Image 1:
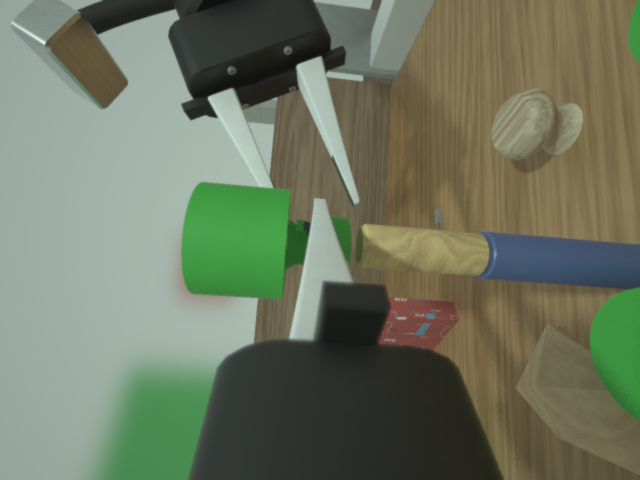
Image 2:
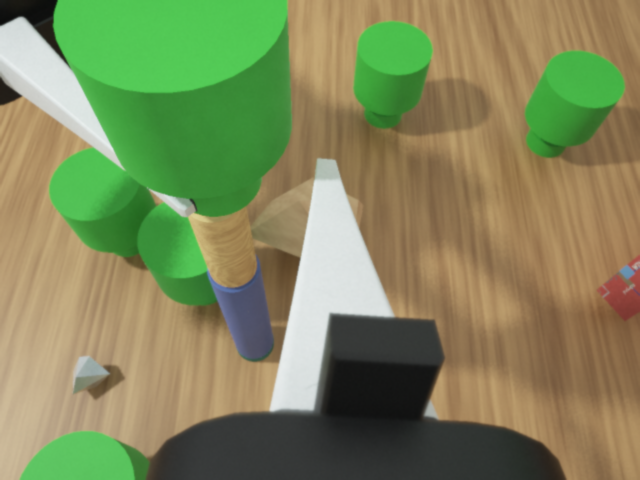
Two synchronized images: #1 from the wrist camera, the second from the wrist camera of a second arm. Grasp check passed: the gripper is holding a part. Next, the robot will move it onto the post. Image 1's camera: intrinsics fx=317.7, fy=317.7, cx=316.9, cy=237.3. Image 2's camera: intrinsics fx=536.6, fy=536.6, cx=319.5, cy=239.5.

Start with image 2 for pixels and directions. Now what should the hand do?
Move the part 3 mm left and 1 mm towards the camera. Then slide it straight on.
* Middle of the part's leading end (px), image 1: [345, 248]
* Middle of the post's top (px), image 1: [359, 245]
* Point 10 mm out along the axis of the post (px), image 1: [337, 243]
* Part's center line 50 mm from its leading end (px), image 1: [236, 240]
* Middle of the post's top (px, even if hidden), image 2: [212, 193]
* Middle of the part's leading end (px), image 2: [217, 178]
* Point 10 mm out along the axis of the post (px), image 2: [207, 175]
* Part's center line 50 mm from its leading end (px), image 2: [186, 61]
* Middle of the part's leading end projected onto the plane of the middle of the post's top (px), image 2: [219, 189]
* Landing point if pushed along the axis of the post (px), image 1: [357, 249]
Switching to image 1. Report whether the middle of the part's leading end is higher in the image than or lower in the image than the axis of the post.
Lower
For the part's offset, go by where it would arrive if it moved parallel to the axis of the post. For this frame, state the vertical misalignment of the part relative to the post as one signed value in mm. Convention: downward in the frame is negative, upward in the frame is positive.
-2 mm
